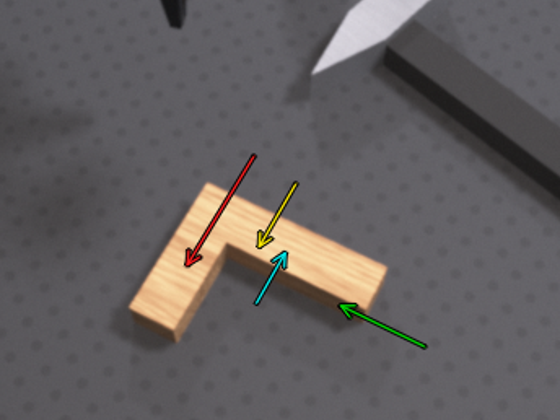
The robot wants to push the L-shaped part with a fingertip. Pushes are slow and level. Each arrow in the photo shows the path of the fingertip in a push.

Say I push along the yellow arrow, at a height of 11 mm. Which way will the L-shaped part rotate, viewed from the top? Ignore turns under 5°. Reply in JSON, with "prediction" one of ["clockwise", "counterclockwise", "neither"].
{"prediction": "neither"}
